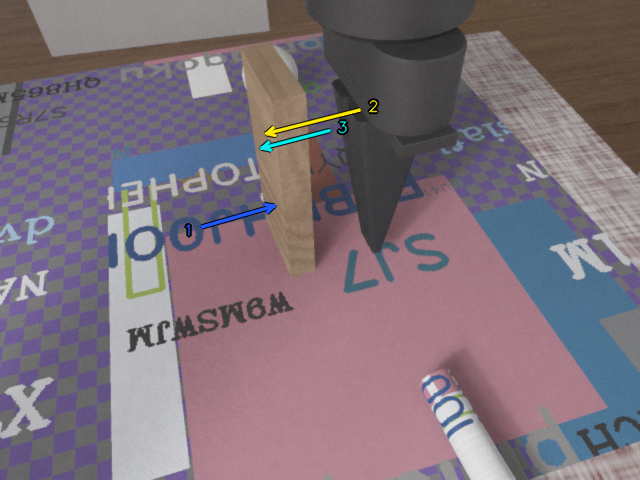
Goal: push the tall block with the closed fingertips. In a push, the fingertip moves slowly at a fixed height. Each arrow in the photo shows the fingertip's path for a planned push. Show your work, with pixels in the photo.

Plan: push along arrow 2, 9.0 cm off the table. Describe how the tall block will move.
Center of mass: (282, 172)
Path: (359, 110) to (266, 133)
The push is 9.0 cm up, and the edge of the base is 0.8 cm past the center of mass.
Tipping takes table friction over about 0.1, and most tables have more.
Answer: It starts to tip over.
